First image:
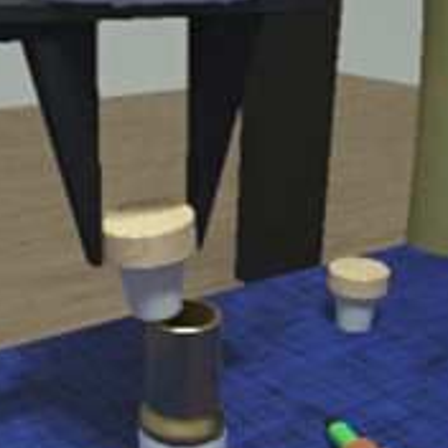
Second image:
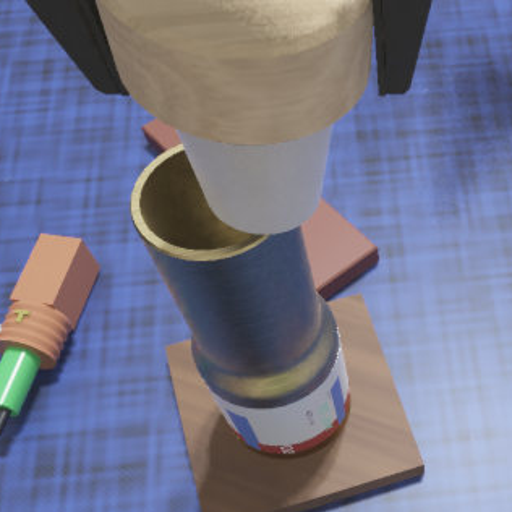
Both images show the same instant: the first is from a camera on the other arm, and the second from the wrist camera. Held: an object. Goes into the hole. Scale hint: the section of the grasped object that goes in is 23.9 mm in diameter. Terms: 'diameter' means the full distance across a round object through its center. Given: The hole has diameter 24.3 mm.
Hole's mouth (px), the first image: [184, 313]
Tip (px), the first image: [156, 307]
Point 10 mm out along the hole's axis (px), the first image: [184, 288]
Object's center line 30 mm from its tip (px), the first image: [147, 231]
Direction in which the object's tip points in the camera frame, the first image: [0.11, 0.91, 0.41]
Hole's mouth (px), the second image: [210, 194]
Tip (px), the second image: [263, 190]
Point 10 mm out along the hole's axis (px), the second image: [192, 146]
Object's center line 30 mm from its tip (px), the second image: [240, 7]
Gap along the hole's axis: 3.5 mm
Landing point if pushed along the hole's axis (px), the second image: [268, 205]
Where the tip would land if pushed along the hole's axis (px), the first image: [156, 316]
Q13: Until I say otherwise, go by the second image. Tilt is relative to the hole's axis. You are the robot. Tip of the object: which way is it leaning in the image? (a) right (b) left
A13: b
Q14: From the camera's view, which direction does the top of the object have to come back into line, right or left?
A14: Left
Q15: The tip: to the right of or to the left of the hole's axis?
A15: Right
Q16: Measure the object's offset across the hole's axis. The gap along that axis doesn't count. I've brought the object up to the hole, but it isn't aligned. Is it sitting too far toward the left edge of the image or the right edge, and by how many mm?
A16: The right edge, 8.7 mm
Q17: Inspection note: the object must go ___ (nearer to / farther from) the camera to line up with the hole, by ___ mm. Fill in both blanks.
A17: Farther from, 5.8 mm
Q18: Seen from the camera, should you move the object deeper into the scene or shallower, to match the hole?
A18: Deeper
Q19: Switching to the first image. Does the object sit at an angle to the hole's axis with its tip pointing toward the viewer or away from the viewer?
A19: Away
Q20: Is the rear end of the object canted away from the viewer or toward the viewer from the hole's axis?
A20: Toward
